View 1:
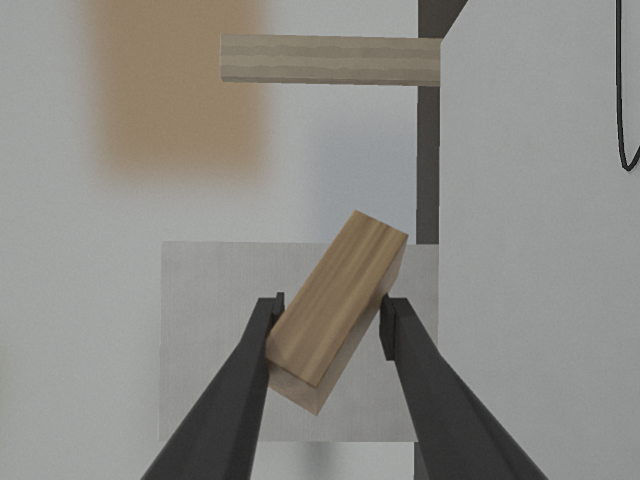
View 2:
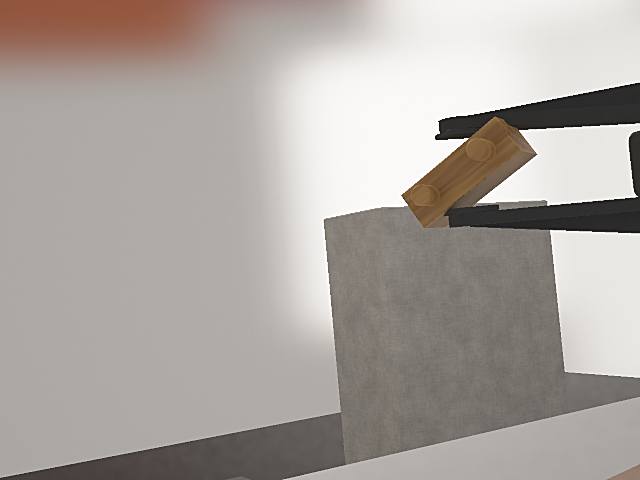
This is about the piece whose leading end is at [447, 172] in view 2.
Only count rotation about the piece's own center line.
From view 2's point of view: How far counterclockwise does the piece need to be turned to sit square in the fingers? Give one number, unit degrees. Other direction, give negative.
-31

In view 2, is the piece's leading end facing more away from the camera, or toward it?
Toward

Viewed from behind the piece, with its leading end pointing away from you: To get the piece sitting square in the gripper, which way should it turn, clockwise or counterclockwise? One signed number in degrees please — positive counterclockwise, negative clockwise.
+31
